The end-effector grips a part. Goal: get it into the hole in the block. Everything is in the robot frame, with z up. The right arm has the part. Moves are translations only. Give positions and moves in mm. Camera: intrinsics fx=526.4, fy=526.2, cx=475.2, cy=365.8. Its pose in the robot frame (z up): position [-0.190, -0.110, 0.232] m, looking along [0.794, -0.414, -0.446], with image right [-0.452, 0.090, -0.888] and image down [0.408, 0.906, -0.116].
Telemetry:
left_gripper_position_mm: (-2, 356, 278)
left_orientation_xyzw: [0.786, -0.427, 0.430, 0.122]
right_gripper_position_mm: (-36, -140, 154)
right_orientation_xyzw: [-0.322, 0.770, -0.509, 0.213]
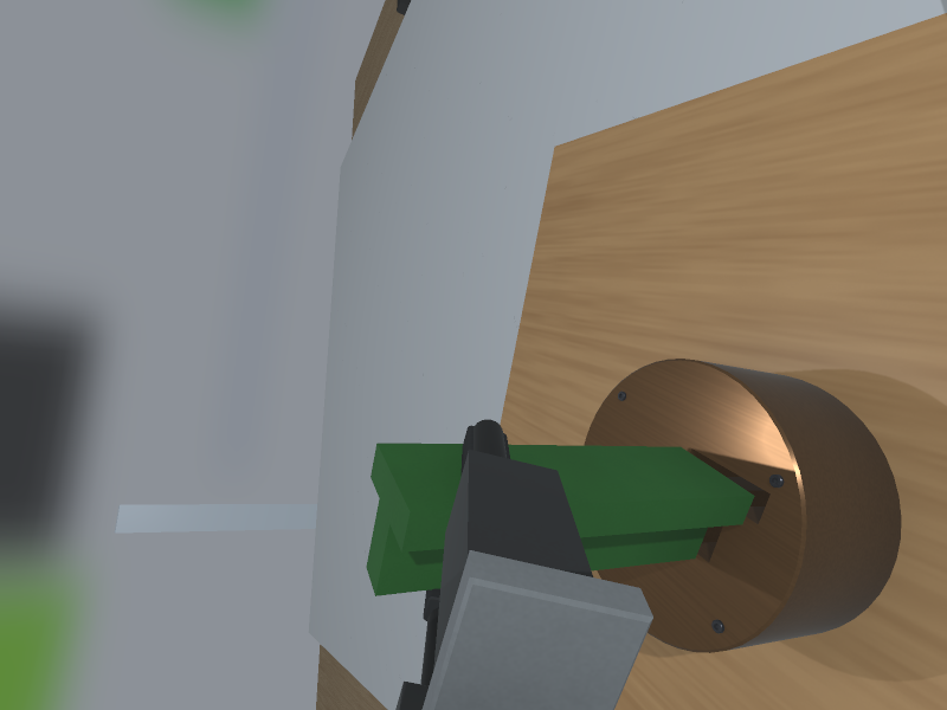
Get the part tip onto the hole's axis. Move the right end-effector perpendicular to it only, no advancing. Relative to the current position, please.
(-4, 1, 0)
